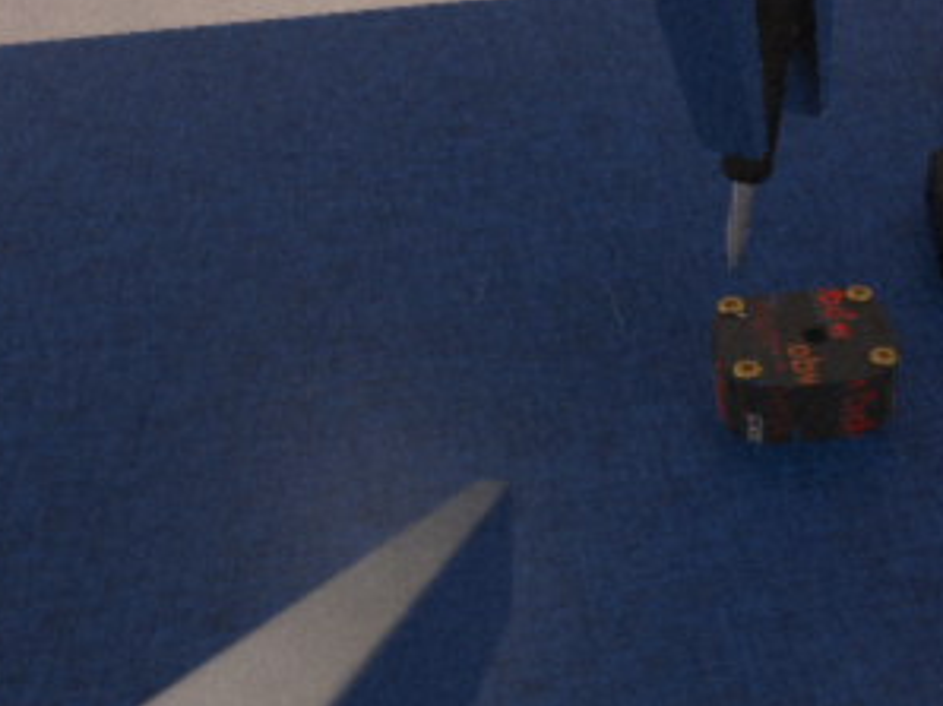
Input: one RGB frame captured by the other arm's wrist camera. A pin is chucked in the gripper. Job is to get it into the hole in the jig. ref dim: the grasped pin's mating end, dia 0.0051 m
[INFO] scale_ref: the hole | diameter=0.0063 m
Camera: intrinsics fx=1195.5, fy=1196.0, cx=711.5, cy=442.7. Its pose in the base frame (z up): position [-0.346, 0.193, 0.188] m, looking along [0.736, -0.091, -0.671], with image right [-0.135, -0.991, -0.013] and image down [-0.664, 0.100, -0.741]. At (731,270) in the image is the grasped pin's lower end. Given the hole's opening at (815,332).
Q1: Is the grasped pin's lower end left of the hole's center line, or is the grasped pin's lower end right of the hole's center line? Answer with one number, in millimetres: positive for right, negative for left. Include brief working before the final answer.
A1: Tip at (731,270), hole at (815,332)
Gap along the axis ≈ 5.8 mm
Pushed straight in, it lands at (731,289)
Its miss has a component of 85.0 px left
Scale that way ≈ 4.15 px/mm
Offset = 85.0 / 4.15 = 20.5 mm
Answer: -20.5
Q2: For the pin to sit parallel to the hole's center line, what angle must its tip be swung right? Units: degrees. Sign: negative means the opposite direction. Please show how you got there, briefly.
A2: Tip at (731,270)
50 mm back along its center line: (762,59)
If it were straight, that would be at (730,75)
The difference has a component of 29.8 px right
At about 4.54 px/mm, that's 29.8 / 4.54 = 6.6 mm
Its tail end leans asin(6.6 / 50) = 8° that way, so its tip points left
Answer: 8
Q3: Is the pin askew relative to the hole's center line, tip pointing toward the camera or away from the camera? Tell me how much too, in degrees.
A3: Toward, 16°
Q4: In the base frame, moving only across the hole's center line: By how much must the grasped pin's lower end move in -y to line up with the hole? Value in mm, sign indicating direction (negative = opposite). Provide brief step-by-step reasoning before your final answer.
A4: Move right ≈ 20.5 mm, along [-0.19, -0.98, 0.00]
Move away from the camera ≈ -16.9 mm, along [0.98, -0.19, 0.00]
y: 20.5 × -0.98 + -16.9 × -0.19 = -16.9 mm
Answer: 16.9
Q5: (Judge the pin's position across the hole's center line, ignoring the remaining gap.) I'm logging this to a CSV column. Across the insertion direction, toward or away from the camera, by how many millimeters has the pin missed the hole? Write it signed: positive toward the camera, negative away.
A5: -16.9
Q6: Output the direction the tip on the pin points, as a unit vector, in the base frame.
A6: [-0.24, 0.18, -0.95]
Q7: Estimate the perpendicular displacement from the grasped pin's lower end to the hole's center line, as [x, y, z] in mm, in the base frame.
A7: [-20.4, -17.0, 0.0]
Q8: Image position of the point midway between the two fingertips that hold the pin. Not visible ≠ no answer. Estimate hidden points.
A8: (765,130)
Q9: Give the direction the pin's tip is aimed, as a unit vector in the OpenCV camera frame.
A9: [-0.13, 0.89, 0.44]
